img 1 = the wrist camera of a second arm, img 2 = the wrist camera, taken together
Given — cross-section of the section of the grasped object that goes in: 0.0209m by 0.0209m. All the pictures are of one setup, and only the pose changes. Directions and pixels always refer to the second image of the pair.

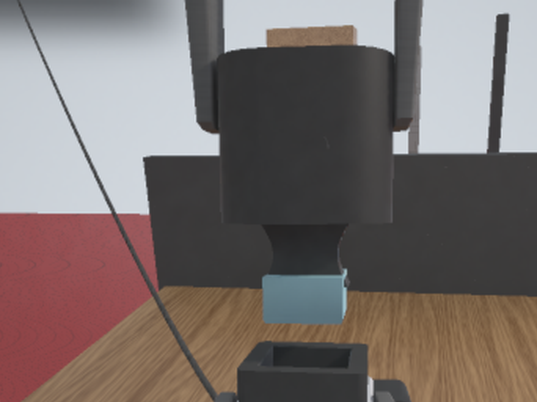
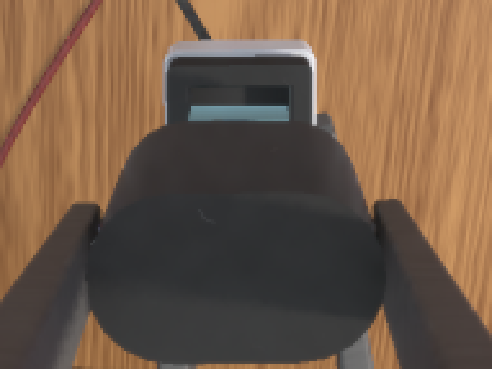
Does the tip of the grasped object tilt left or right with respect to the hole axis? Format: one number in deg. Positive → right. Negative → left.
0
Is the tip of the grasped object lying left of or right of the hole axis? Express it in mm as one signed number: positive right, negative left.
-0.2
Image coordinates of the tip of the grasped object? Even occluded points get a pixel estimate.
(239, 150)
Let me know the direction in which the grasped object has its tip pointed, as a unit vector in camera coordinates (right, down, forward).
[-0.01, -0.18, 0.98]

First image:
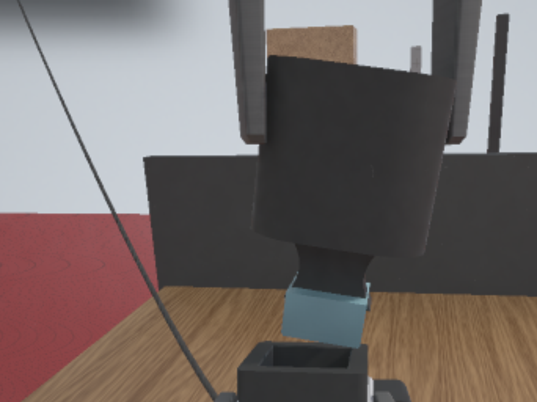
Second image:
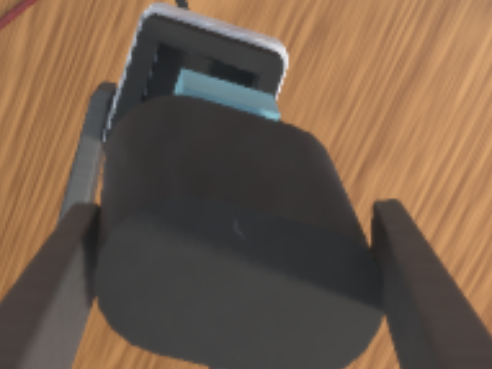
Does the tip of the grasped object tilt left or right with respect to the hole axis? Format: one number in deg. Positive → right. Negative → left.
-5
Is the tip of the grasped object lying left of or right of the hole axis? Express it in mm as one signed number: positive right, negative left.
4.3
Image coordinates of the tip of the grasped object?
(212, 123)
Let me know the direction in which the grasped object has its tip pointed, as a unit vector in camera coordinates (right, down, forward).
[-0.11, -0.30, 0.95]

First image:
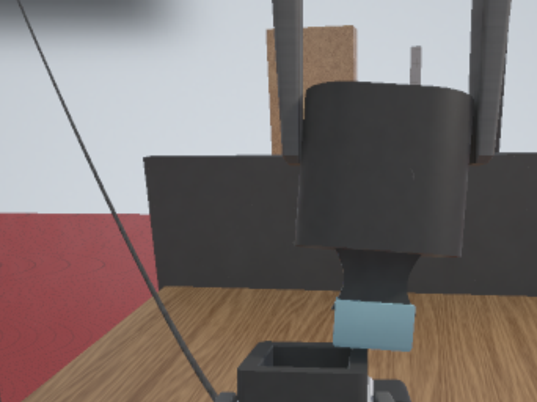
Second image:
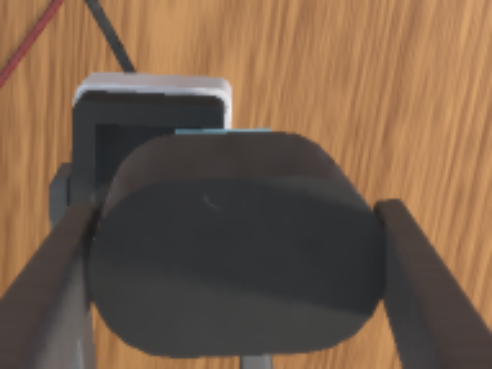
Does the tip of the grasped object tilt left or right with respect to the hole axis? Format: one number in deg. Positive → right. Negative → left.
-2
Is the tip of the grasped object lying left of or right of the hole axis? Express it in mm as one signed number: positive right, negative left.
16.7
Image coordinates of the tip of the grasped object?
(223, 175)
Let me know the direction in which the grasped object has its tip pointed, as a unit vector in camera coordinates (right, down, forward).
[-0.07, -0.07, 1.00]
